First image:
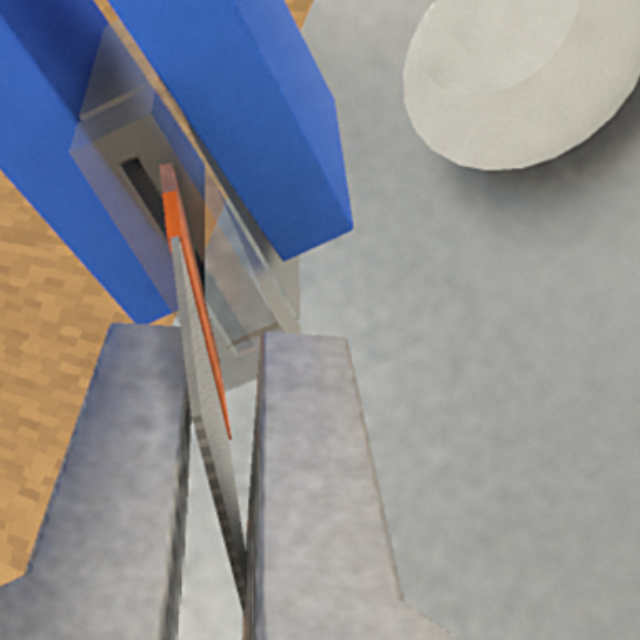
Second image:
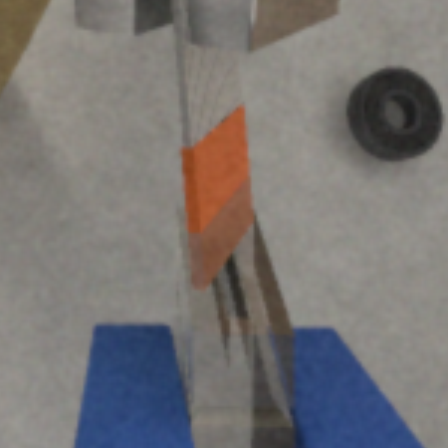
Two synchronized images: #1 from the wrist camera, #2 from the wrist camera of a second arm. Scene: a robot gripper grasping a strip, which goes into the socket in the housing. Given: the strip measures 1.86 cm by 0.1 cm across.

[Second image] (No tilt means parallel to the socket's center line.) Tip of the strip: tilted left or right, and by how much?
Right by 6°

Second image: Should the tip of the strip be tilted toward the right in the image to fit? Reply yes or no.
no

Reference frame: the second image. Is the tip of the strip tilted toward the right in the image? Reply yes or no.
yes

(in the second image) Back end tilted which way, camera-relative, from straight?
Away from the camera.

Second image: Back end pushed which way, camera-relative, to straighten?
Toward the camera.
